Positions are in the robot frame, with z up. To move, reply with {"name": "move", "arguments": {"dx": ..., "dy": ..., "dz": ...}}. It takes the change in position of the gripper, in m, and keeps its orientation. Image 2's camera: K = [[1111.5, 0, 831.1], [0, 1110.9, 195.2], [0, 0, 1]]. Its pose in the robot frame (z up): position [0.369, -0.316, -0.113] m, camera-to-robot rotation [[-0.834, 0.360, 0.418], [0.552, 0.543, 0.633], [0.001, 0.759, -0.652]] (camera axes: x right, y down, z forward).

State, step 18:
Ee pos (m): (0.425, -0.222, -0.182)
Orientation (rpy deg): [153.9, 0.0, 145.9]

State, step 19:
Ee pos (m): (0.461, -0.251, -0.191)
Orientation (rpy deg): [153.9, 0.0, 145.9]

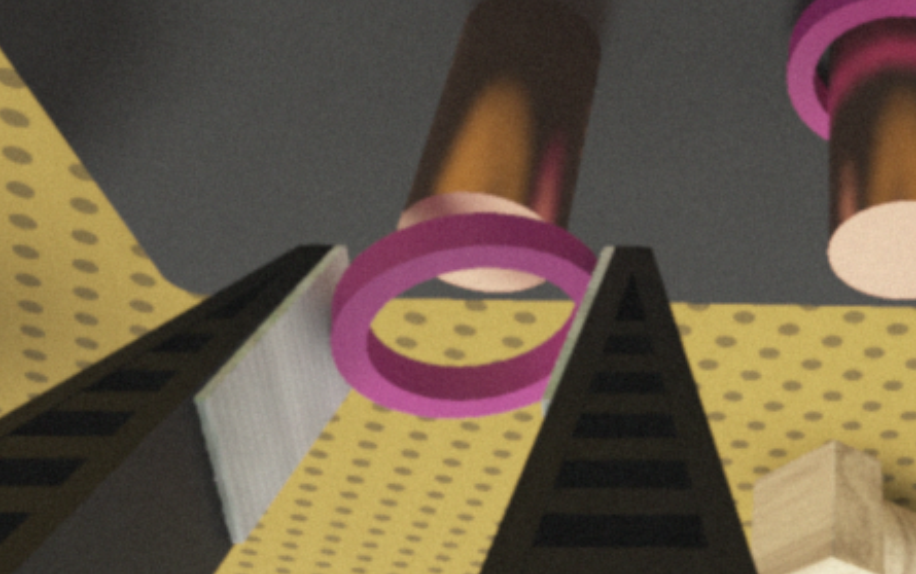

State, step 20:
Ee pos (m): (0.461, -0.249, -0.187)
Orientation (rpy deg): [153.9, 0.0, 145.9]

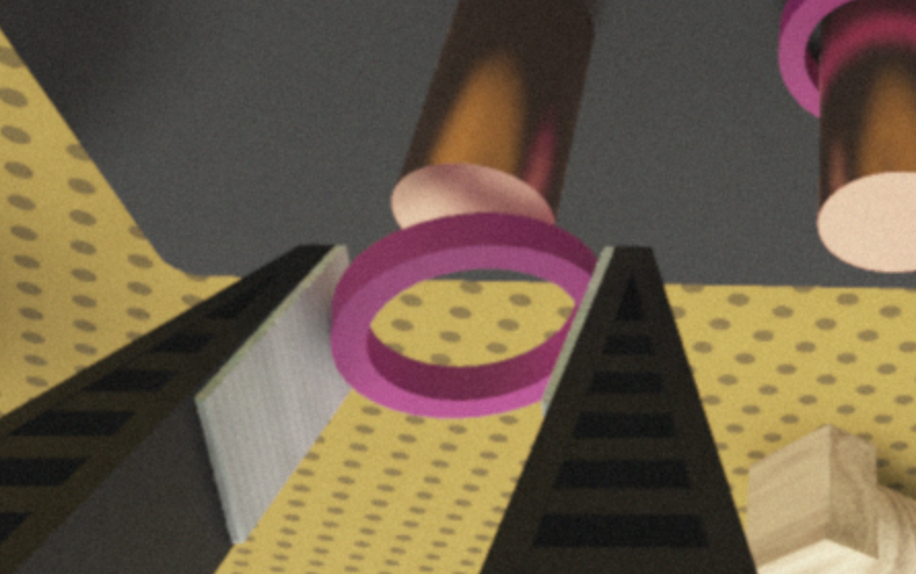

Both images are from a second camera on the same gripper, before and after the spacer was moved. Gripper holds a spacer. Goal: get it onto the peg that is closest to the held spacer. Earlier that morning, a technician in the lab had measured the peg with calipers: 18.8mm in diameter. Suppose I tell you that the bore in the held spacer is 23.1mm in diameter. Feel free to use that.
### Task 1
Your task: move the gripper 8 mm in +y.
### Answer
{"name": "move", "arguments": {"dx": 0.000, "dy": 0.008, "dz": 0.000}}
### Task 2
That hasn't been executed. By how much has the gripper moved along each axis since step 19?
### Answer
(0.000, 0.002, 0.004)
